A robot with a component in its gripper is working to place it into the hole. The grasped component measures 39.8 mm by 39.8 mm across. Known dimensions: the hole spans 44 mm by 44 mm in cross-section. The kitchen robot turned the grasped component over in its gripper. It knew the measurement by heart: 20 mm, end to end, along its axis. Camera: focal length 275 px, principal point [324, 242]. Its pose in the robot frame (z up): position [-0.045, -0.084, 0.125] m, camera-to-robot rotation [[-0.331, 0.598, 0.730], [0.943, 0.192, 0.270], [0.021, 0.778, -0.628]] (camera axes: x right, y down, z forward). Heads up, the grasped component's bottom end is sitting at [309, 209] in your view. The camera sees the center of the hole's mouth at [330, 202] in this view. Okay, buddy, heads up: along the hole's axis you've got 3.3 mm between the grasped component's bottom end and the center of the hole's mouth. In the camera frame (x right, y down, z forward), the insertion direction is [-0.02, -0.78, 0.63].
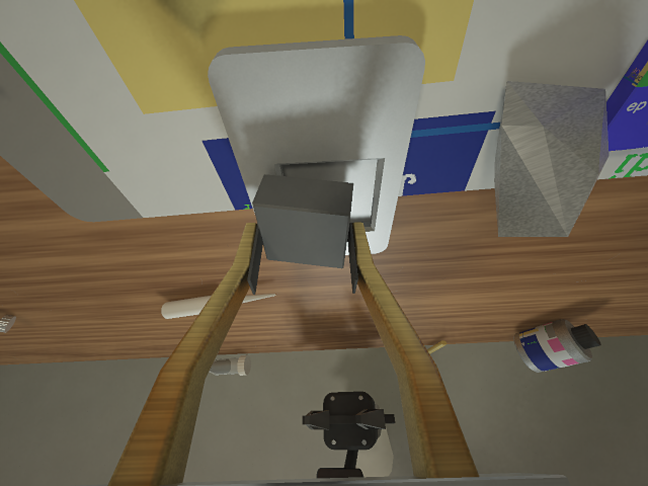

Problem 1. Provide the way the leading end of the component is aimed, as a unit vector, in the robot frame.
[-0.06, 0.14, -0.99]

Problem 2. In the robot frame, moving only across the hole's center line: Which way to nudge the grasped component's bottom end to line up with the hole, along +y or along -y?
+y

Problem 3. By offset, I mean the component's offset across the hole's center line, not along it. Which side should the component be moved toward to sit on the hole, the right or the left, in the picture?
right

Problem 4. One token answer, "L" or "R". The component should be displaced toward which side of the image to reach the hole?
R

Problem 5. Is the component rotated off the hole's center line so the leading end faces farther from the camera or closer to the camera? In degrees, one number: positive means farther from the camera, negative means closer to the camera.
-1

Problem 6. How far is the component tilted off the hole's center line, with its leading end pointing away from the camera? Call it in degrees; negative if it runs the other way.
-1

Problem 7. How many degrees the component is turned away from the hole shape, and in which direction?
4° clockwise

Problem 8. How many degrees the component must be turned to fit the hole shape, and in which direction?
4° counterclockwise

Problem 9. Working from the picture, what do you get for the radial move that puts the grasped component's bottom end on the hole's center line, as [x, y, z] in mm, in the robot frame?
[-5.1, 9.4, 0.0]

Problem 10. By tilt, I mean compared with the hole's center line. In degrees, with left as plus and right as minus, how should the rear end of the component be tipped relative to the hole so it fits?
-9°

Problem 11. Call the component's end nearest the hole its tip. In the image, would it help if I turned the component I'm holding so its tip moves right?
No

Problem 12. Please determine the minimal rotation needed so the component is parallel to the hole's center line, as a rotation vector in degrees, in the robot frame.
[-8, -4, 0]

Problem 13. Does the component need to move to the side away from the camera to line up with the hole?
No

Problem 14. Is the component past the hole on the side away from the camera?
Yes
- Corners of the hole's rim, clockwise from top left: [279, 167], [379, 161], [371, 229], [293, 233]
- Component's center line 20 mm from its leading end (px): [302, 240]
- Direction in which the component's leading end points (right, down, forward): [0.13, -0.78, 0.61]
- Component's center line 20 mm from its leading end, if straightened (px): [309, 240]
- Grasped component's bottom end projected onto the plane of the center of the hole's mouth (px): [310, 204]
